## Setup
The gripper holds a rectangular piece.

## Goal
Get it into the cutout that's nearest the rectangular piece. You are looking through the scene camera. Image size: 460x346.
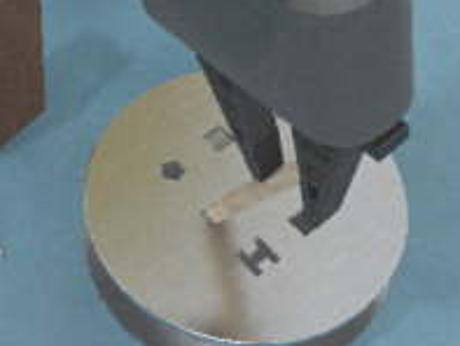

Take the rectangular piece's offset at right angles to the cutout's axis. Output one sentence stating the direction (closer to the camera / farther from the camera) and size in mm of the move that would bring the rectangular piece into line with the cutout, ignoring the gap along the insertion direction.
Move it 2 mm farther from the camera.
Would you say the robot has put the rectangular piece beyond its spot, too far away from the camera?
No
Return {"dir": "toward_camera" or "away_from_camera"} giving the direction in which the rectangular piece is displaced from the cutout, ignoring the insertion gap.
{"dir": "toward_camera"}
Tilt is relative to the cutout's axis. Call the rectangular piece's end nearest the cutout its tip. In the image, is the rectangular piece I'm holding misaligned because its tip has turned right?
No
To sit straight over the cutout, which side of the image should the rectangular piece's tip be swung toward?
Right
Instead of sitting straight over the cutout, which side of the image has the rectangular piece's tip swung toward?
Left
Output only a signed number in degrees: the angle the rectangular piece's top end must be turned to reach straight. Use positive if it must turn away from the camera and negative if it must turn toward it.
18
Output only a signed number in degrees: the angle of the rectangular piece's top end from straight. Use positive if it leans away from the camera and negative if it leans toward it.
-18
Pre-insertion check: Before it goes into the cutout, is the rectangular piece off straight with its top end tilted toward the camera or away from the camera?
Its top end is tilted 18° toward the camera.
